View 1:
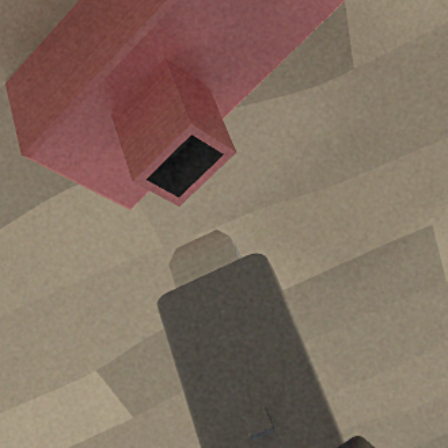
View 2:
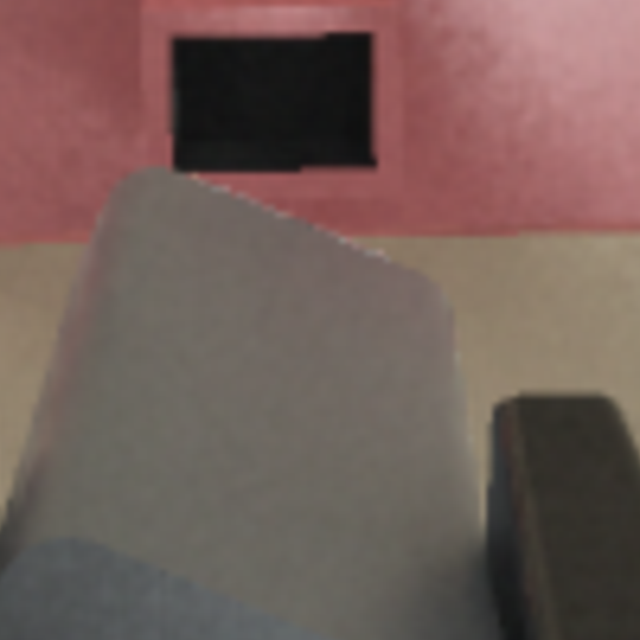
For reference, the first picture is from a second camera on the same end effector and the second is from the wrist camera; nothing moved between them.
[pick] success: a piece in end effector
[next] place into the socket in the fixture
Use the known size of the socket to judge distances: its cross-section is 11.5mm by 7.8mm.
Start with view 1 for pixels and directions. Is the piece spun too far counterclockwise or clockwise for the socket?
Clockwise

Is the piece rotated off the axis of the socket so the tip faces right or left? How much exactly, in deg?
0 degrees

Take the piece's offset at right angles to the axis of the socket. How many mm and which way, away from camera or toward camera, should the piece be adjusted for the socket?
3.3 mm away from the camera.

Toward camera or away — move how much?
3.3 mm away from the camera.

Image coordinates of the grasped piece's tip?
(201, 247)

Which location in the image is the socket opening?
(185, 167)

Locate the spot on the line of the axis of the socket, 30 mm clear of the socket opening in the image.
(233, 297)

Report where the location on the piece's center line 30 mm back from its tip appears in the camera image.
(257, 403)

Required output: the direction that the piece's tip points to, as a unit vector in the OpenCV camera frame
[-0.32, -0.74, 0.59]

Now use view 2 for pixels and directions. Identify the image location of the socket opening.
(272, 103)

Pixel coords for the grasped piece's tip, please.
(266, 258)

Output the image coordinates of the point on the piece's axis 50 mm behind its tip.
(243, 593)

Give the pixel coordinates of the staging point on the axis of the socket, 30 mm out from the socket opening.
(263, 225)

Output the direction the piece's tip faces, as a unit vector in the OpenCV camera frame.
[0.02, -0.11, 0.99]

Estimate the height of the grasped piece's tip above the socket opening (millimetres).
21.2 mm

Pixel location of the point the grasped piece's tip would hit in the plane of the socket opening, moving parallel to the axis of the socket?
(272, 169)

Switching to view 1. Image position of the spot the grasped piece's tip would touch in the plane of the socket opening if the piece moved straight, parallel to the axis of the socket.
(169, 157)

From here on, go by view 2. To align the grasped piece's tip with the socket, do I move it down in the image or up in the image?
up
